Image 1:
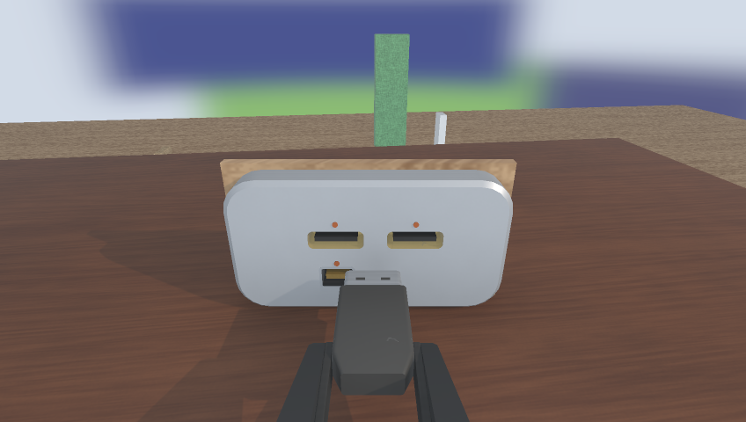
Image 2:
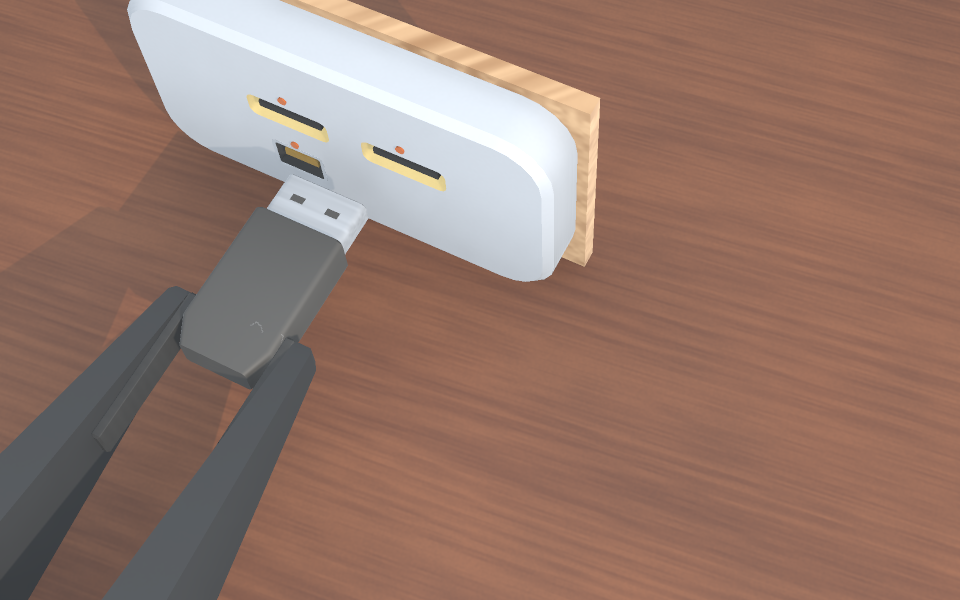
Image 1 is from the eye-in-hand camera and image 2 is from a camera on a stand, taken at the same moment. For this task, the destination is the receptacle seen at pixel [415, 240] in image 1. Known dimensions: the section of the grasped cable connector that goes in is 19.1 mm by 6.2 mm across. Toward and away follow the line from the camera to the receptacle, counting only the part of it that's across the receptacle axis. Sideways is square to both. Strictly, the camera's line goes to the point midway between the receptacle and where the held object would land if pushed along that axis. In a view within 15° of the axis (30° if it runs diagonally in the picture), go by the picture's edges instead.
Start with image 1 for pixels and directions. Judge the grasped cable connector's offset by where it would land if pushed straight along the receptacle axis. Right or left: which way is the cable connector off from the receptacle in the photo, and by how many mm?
Left, 15.8 mm
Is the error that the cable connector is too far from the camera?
Yes
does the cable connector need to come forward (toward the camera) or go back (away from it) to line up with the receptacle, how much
forward, 8.8 mm
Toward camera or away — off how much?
8.8 mm away from the camera.
